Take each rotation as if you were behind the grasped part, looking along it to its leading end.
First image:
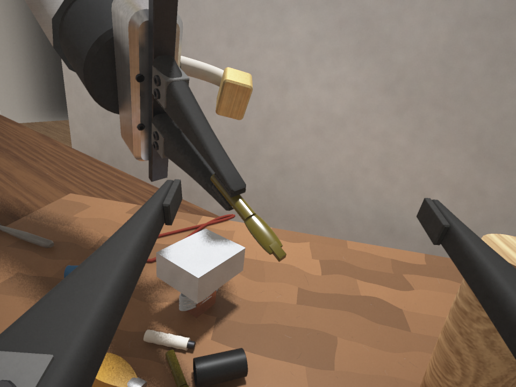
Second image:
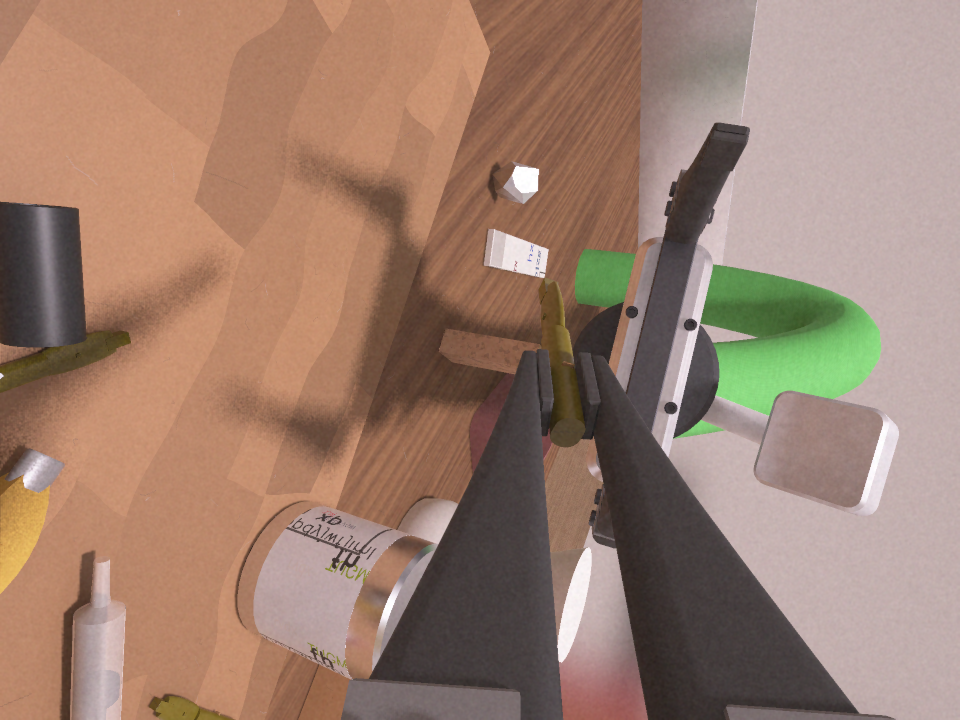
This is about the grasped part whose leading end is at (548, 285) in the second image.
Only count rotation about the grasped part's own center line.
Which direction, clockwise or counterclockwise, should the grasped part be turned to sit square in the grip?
counterclockwise
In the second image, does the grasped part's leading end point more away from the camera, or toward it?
away
